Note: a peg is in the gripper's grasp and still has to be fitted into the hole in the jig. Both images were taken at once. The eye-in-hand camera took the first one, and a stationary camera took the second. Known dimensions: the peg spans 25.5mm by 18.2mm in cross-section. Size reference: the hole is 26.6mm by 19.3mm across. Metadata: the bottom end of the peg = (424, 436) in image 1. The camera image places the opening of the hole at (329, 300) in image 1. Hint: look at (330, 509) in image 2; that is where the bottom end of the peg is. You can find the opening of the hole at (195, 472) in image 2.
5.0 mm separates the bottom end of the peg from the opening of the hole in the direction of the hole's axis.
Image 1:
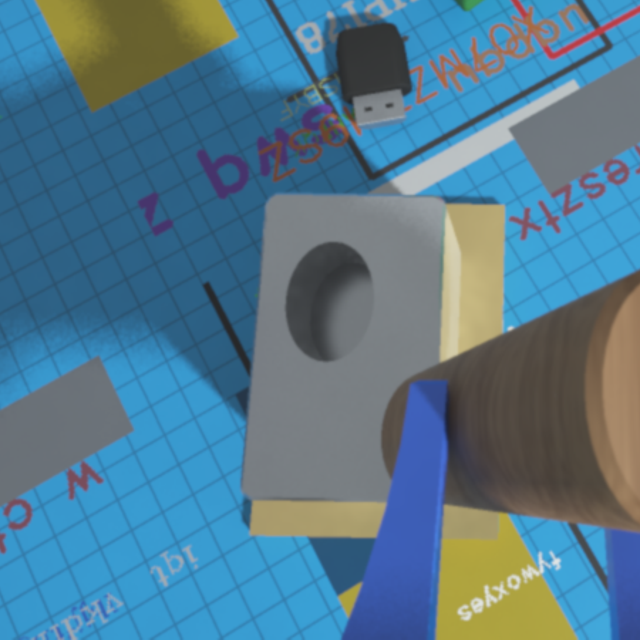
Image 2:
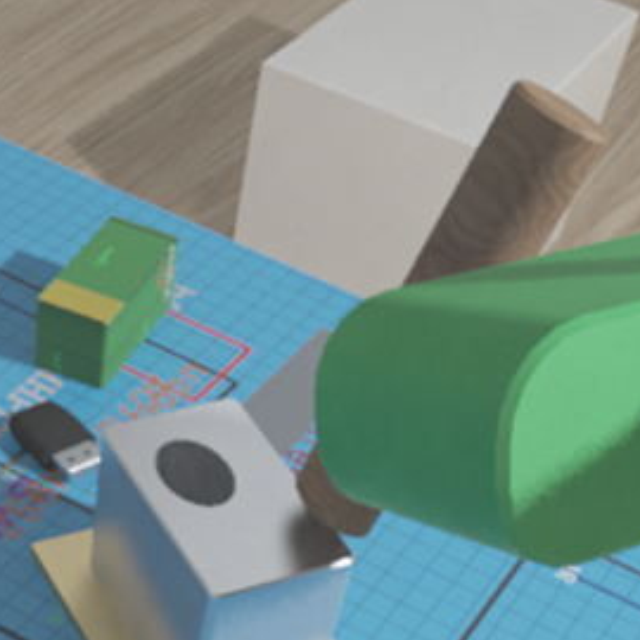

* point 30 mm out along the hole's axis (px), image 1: (291, 272)
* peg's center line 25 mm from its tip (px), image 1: (458, 430)
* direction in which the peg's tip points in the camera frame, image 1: [-0.35, 0.24, 0.91]
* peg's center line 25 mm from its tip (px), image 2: (380, 422)
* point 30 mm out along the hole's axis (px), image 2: (211, 372)
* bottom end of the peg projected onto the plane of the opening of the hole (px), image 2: (326, 524)
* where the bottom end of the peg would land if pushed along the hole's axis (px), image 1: (427, 436)

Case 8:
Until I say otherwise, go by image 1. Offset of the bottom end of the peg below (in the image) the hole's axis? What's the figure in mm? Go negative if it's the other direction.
28.8

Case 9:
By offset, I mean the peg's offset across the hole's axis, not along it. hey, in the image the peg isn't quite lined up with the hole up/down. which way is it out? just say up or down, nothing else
down

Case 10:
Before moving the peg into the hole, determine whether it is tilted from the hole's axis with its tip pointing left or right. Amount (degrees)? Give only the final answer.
left, 20.3°

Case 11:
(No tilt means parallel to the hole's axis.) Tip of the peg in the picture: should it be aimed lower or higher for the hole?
higher

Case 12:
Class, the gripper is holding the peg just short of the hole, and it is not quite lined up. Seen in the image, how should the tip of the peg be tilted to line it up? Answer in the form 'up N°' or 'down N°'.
up 1.6°
